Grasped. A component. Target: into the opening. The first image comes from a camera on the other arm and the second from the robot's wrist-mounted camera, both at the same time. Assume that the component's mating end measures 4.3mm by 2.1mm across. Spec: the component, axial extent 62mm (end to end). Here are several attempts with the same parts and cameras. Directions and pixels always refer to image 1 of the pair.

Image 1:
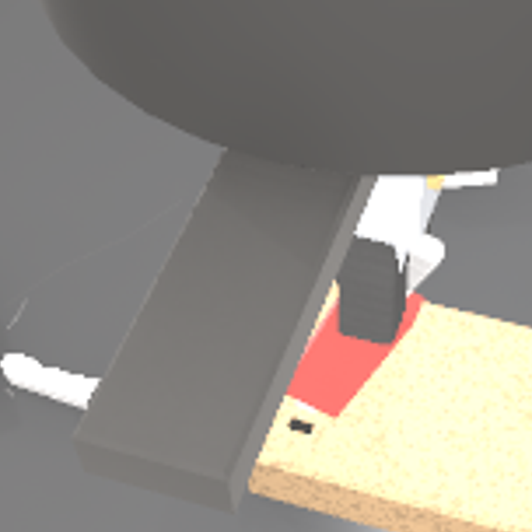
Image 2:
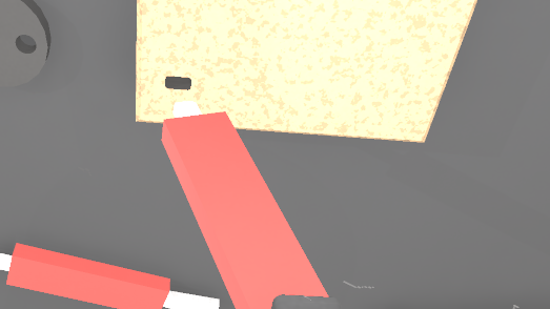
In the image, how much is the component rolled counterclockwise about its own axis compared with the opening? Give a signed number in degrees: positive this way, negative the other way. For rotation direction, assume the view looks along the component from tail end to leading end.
-1

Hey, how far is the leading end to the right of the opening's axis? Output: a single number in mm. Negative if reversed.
1.0

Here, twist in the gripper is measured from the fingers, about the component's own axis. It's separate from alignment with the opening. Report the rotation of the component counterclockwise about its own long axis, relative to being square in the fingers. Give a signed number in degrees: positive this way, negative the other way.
0

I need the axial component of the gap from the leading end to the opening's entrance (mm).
7.5

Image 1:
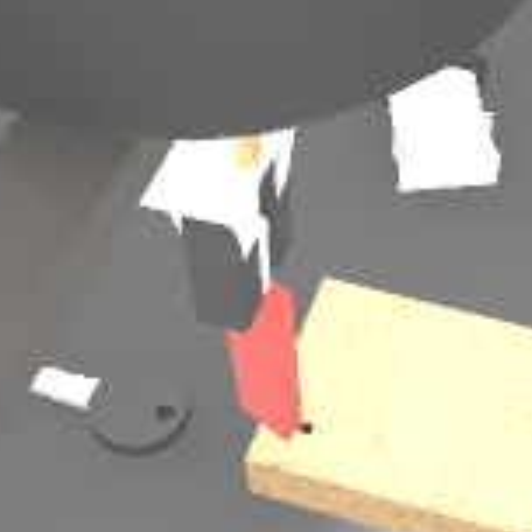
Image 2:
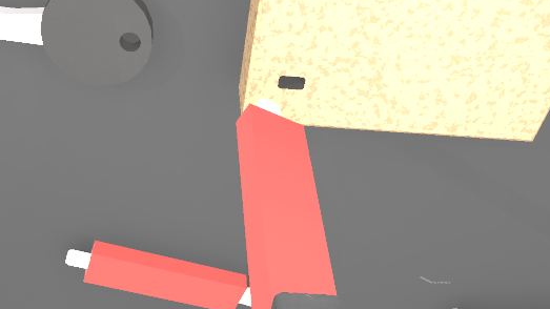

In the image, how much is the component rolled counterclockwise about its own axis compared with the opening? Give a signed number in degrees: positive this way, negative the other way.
-23

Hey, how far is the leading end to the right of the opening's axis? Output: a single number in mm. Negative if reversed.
-5.2

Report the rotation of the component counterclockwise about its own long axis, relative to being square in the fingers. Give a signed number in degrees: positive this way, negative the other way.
-22

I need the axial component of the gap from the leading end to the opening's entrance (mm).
1.7

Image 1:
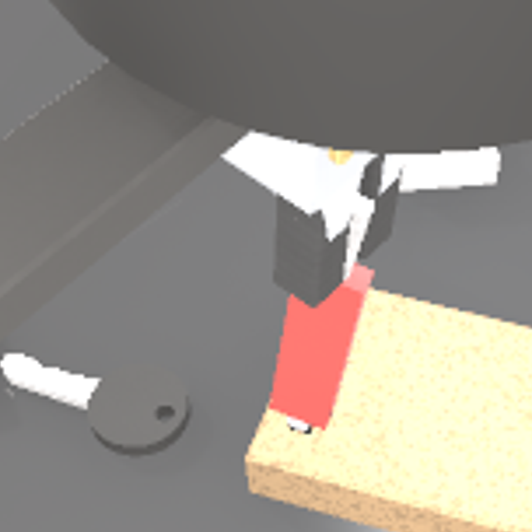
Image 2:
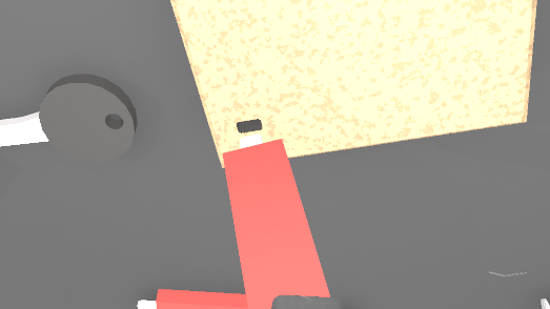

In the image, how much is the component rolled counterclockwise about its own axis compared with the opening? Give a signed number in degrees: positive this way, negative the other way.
-1

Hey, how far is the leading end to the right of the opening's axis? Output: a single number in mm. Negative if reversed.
-0.6

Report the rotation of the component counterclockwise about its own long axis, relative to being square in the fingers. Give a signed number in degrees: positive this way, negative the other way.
19

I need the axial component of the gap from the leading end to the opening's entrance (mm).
2.3

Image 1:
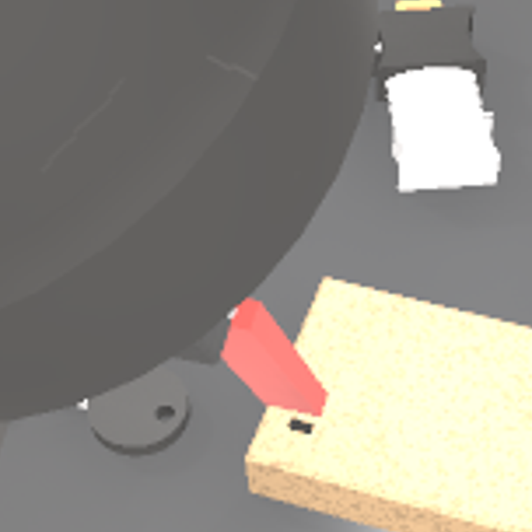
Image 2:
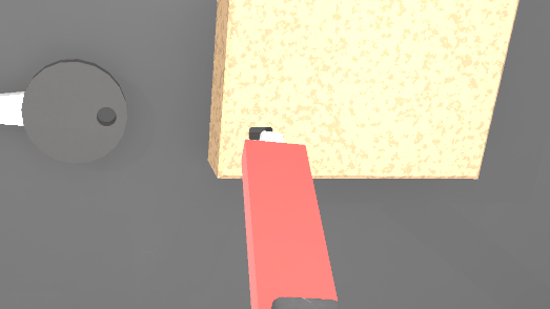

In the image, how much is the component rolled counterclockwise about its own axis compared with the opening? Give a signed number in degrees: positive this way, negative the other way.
-1

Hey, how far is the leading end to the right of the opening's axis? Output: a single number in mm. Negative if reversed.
1.0

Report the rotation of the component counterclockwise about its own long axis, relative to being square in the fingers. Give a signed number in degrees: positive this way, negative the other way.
-1

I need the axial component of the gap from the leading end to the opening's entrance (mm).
4.7

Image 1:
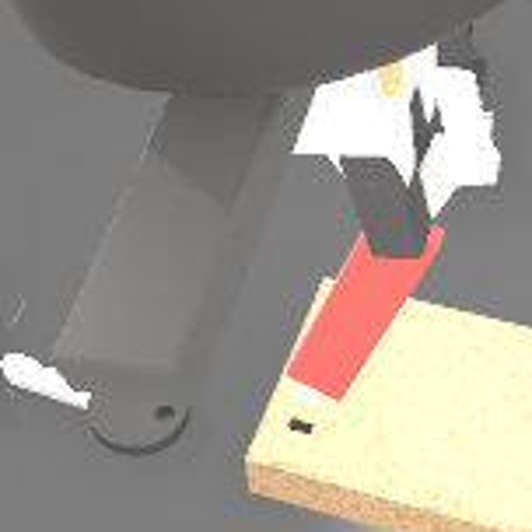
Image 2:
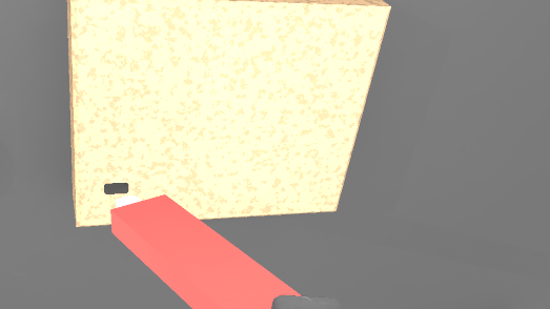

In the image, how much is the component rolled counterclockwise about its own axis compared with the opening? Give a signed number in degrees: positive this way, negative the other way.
2

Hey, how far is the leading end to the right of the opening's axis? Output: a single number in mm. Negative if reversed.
1.3

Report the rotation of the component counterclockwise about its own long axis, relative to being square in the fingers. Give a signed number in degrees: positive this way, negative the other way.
-4

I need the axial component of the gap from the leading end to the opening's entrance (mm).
7.1

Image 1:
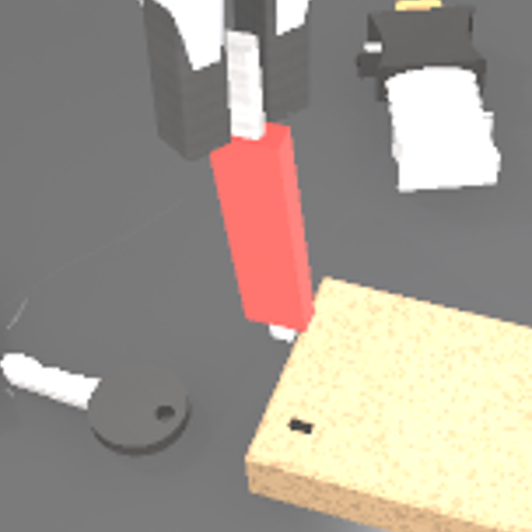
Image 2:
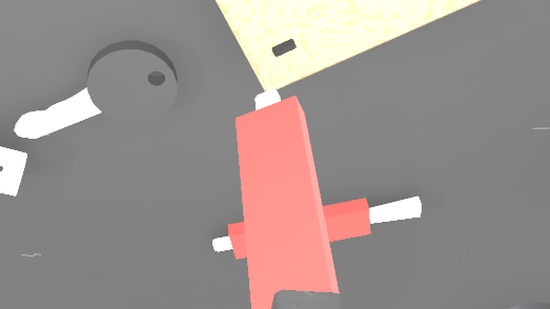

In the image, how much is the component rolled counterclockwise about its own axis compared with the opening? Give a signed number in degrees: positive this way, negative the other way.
-1

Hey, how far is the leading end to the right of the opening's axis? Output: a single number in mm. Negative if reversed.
-1.9

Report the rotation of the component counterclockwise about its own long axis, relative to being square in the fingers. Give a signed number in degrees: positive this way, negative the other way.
31

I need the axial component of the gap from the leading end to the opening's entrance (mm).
19.6
